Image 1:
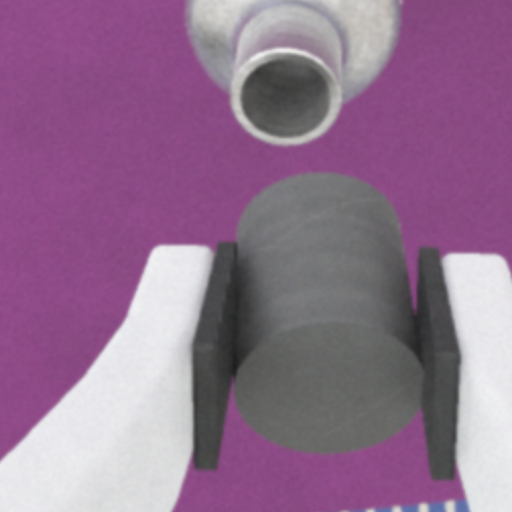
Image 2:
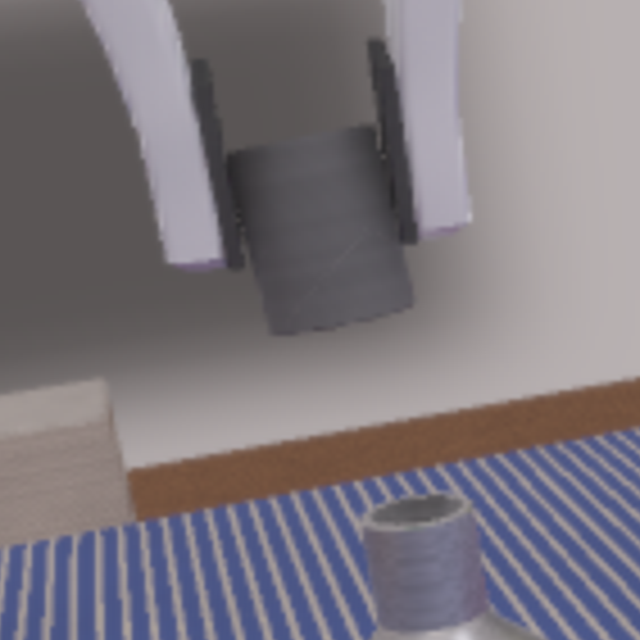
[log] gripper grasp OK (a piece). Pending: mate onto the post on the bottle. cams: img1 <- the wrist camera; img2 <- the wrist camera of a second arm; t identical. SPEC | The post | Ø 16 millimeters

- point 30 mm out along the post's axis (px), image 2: (380, 297)
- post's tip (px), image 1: (285, 99)

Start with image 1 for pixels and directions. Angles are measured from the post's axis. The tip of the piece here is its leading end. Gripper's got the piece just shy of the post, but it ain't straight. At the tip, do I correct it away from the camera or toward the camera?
Away

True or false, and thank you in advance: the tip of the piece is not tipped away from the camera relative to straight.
True
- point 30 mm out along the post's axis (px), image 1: (274, 222)
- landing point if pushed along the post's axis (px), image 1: (321, 122)
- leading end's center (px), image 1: (318, 235)

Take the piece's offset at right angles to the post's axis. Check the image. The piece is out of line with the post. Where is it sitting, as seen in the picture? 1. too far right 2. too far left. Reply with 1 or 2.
1

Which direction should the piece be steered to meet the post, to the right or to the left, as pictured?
It should be steered to the left.

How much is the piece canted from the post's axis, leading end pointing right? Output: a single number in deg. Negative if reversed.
-4

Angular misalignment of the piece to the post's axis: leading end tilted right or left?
left
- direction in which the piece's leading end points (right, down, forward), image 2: [0.19, 0.94, 0.27]
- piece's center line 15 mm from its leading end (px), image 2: (316, 209)
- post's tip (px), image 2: (416, 510)
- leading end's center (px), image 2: (343, 319)

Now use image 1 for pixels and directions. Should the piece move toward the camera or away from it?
toward

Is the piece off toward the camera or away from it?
away
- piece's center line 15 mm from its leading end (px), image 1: (324, 325)
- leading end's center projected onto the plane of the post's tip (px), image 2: (376, 509)
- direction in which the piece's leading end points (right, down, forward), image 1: [-0.01, -0.54, 0.84]
